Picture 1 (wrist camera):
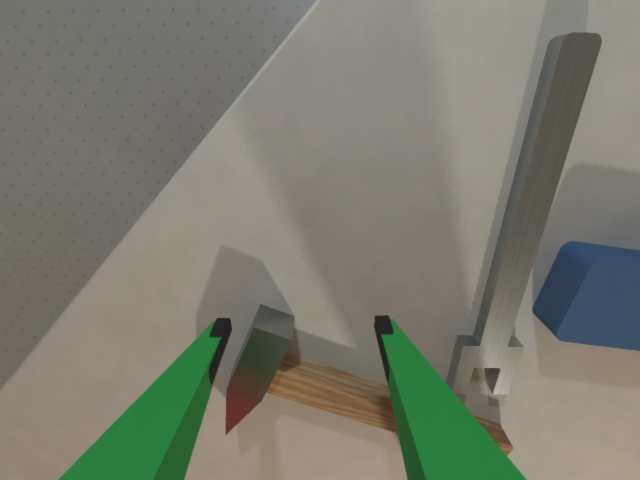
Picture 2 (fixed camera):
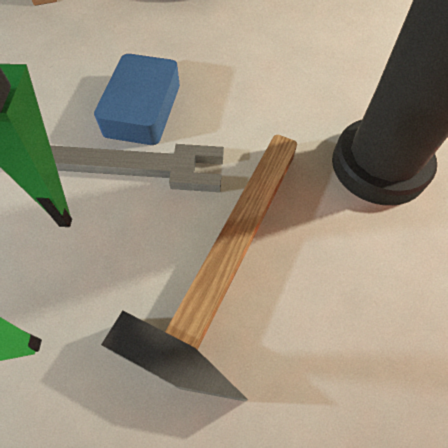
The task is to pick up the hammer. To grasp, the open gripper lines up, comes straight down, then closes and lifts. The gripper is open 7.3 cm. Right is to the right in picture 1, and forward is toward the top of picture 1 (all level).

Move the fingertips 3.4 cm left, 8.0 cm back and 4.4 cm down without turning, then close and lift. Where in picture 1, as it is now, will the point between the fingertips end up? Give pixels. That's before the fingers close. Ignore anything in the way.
[259, 377]

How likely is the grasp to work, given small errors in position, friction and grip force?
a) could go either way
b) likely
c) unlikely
c

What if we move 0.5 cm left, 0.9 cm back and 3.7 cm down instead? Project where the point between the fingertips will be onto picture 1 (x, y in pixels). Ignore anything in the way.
[297, 298]

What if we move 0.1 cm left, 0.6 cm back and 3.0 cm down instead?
[302, 300]

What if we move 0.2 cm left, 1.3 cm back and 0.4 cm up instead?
[299, 348]

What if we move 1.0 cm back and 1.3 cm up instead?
[302, 355]

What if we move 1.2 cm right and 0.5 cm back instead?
[326, 330]

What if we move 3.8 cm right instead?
[376, 322]
